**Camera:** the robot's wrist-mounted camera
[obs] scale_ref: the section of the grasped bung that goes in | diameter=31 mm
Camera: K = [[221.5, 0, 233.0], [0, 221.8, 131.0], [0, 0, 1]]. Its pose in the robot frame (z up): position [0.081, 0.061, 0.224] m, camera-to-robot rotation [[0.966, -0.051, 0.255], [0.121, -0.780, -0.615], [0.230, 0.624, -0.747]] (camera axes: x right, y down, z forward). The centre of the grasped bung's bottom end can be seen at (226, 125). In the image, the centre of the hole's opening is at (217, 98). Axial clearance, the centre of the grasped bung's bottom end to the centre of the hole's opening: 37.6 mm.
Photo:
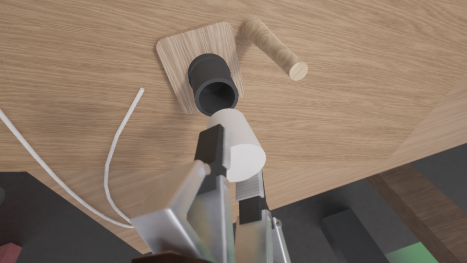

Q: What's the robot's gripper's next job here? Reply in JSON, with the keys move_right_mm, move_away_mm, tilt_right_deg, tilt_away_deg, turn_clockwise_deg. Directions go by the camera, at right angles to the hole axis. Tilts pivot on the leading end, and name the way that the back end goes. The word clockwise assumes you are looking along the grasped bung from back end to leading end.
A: {"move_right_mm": -0.2, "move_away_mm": 0.1, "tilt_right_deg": 0, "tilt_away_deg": 0, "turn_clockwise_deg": 0}
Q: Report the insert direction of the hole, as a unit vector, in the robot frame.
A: [0.00, 0.00, -1.00]
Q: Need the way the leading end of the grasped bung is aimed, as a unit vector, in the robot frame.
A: [0.00, 0.00, -1.00]
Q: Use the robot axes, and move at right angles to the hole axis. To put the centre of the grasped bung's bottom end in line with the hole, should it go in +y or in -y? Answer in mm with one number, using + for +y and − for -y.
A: -0.1
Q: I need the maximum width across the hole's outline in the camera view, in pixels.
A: 37 px
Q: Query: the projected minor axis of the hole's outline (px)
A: 31 px
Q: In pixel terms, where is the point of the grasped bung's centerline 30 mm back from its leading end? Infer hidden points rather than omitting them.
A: (236, 153)
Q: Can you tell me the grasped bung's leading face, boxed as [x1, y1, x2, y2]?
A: [207, 108, 245, 139]
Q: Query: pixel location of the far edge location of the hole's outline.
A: (222, 112)
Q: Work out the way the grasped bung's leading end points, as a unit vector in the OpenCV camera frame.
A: [-0.23, -0.62, 0.75]
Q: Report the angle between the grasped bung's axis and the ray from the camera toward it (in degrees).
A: 40 deg
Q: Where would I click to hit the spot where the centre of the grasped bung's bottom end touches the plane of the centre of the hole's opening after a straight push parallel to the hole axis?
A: (217, 98)
